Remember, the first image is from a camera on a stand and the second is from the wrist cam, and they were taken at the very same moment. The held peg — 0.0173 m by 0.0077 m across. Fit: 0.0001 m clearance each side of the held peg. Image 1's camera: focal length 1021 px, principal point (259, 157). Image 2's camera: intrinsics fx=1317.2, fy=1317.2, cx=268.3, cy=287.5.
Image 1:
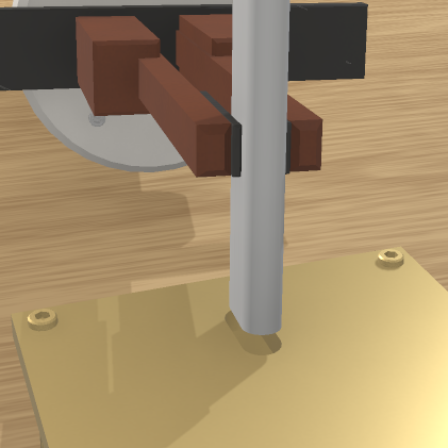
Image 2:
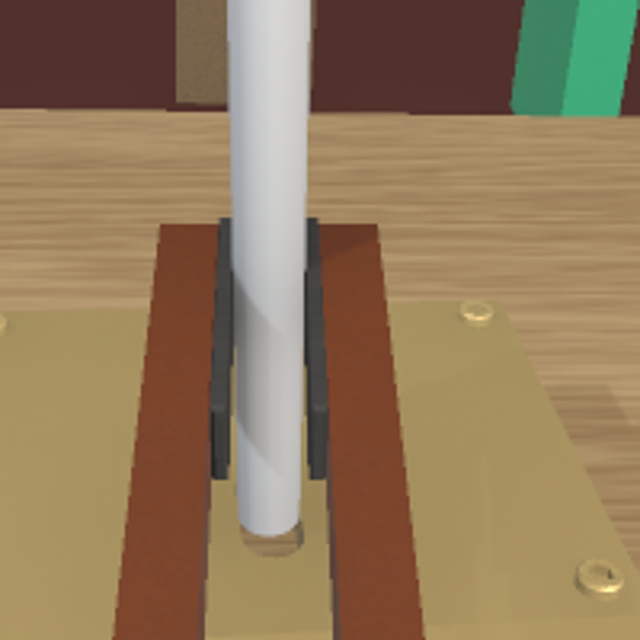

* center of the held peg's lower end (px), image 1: (254, 316)
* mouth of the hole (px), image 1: (252, 330)
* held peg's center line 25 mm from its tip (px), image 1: (257, 193)
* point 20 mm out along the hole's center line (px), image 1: (254, 240)
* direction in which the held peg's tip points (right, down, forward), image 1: [-0.02, 0.96, 0.27]
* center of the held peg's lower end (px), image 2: (268, 484)
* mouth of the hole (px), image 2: (268, 511)
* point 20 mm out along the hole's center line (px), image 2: (274, 381)
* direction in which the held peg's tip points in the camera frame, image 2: [0.00, 0.79, 0.61]
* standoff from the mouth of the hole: 3.8 mm
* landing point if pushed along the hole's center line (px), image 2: (267, 507)
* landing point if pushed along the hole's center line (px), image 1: (254, 332)

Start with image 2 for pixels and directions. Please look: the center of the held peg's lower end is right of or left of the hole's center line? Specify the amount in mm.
0.2 mm left

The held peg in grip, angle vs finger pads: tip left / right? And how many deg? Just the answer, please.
0.0°

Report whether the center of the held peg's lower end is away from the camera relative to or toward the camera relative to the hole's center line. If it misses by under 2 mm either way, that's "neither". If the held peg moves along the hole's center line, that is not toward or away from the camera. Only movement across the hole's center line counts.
neither

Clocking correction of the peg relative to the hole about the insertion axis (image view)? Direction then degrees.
CCW 5.9 deg

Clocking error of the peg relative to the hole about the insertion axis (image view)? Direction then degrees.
CW 5.9 deg

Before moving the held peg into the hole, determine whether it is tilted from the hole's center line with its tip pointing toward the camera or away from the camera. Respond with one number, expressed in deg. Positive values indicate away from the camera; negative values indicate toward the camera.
8.0

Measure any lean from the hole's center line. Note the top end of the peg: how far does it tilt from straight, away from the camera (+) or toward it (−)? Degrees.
-8.0°
